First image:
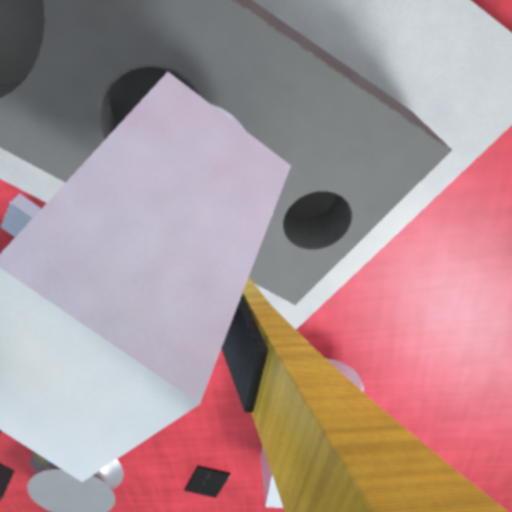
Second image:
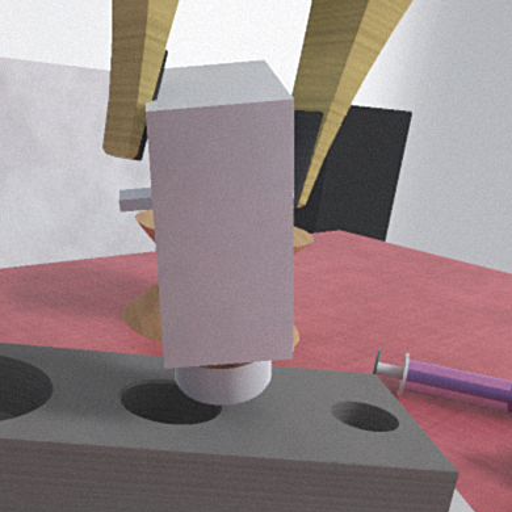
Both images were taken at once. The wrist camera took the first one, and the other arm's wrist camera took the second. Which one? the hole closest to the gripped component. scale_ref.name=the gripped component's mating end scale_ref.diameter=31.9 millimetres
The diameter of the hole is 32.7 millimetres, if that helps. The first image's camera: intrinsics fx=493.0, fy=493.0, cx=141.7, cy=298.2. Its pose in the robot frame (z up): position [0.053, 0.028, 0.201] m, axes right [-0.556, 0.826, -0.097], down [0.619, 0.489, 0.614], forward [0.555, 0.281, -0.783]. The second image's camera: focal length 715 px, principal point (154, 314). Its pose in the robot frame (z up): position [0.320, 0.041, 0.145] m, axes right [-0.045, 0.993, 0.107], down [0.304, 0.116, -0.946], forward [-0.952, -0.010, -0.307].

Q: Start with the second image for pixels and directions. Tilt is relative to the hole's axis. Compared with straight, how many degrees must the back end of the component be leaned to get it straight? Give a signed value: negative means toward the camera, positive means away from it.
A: +13.8°

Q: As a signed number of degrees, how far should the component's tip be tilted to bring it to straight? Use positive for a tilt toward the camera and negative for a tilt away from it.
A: +13.8°

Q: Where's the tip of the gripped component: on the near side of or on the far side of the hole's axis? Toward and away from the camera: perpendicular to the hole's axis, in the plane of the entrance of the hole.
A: Far side

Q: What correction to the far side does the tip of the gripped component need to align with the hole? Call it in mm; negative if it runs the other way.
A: -5.6
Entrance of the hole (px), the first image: (150, 123)
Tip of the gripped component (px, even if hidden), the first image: (201, 152)
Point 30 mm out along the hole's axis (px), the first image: (141, 160)
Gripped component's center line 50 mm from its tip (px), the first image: (142, 246)
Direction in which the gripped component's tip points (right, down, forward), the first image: [0.36, -0.64, 0.67]
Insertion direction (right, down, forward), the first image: [0.10, -0.61, 0.78]
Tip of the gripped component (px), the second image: (222, 376)
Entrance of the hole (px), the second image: (169, 400)
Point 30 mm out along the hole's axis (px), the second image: (180, 314)
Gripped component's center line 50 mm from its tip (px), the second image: (217, 240)
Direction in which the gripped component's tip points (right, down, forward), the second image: [0.08, 0.86, 0.51]
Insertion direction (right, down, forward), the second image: [-0.11, 0.95, 0.31]
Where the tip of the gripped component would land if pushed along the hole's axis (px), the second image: (219, 400)
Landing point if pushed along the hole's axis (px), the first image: (201, 142)
